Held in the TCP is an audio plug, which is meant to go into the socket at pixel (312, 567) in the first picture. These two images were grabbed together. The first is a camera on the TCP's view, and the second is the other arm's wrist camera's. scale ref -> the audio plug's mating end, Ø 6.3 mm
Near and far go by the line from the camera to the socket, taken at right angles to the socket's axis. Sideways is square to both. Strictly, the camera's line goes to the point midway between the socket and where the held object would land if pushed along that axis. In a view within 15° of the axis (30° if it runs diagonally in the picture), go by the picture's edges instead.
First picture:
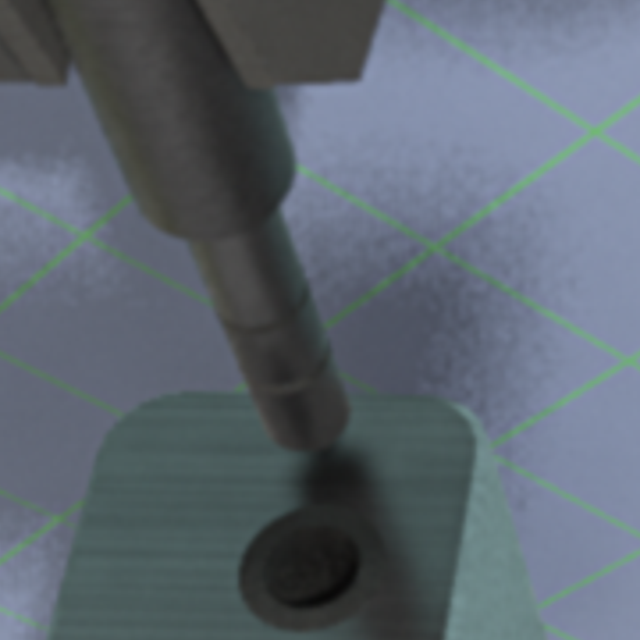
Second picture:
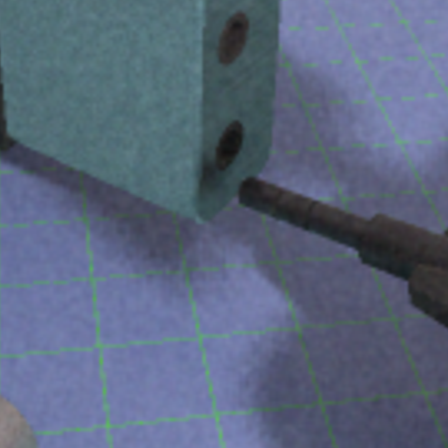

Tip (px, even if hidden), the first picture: x=309, y=420
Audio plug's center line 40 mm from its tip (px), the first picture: x=174, y=70
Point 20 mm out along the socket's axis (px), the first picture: x=240, y=401
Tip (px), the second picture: x=243, y=189
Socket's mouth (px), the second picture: x=229, y=145
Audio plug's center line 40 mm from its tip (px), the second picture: x=420, y=256
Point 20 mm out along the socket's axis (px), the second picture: x=316, y=180
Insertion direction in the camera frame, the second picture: [-0.82, -0.33, 0.46]
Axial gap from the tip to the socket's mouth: 3.0 mm
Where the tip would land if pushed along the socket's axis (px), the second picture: x=231, y=184
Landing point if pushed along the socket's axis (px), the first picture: x=319, y=444
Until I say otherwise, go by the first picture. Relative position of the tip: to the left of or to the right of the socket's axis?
Right
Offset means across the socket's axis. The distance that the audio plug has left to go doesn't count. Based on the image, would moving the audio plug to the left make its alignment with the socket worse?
No
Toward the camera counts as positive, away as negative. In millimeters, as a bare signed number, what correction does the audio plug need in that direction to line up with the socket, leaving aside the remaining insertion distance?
9.9
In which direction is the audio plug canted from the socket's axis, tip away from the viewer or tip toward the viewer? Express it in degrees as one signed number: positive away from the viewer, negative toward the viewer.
6
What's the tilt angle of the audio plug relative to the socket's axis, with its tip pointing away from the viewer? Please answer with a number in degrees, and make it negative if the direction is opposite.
6
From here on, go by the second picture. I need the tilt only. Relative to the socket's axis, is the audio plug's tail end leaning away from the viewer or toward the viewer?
Toward
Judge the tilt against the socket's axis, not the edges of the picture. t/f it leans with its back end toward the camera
true
